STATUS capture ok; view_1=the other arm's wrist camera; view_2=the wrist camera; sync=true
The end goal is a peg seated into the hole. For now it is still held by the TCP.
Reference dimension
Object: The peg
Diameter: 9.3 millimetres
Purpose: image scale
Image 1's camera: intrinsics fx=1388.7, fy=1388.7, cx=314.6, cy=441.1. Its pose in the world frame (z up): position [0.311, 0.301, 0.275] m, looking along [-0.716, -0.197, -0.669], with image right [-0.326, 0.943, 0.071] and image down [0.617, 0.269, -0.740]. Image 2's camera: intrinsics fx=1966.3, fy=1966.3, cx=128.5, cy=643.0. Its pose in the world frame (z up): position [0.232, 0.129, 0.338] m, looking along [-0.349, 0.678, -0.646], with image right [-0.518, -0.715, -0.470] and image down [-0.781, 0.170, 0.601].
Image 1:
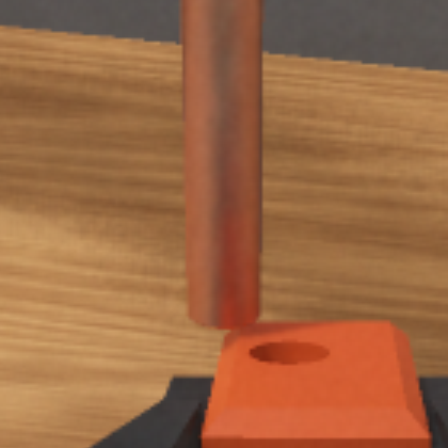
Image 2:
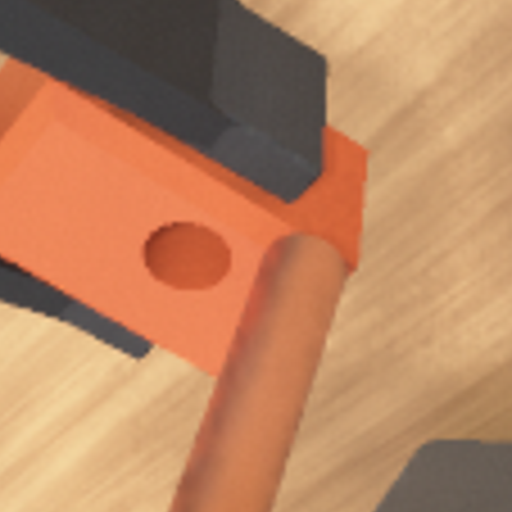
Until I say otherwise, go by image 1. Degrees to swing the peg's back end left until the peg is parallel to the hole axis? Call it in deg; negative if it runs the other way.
+1
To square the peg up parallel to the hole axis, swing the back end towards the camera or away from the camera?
Away
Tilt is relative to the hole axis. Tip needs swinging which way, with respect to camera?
Toward the camera.
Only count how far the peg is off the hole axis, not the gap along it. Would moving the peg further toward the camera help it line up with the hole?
Yes
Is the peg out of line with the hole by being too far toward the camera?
No
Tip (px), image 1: [224, 315]
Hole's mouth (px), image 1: [289, 352]
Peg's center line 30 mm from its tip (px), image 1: [222, 76]
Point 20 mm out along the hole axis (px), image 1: [288, 184]
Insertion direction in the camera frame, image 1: [0.00, 0.94, 0.34]
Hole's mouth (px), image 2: [187, 257]
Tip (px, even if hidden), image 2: [304, 267]
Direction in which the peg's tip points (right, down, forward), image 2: [0.27, -0.73, 0.64]
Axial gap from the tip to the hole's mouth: 2 mm
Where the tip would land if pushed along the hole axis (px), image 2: [306, 255]
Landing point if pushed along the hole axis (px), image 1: [224, 330]
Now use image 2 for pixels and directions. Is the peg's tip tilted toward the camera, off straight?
No.
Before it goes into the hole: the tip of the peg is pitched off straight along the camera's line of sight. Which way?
Away from the lens
